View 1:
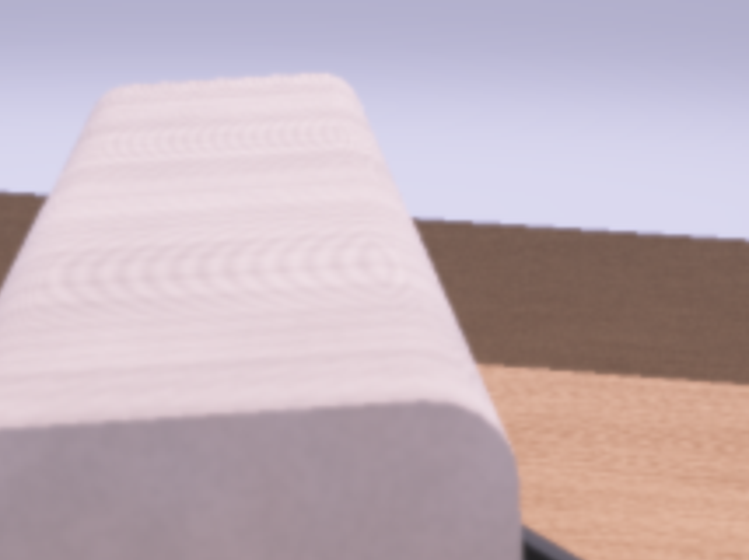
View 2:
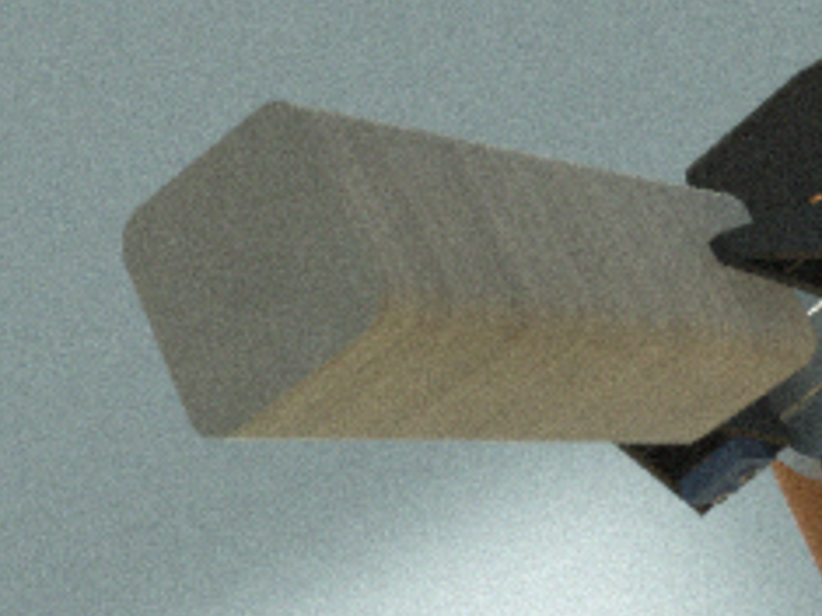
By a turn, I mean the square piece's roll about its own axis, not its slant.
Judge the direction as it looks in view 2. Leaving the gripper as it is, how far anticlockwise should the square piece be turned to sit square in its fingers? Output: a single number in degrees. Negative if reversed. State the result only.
4
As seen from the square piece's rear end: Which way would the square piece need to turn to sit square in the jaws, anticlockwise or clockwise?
Clockwise
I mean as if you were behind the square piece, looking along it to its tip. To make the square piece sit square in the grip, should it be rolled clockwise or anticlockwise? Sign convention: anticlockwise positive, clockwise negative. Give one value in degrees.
-4
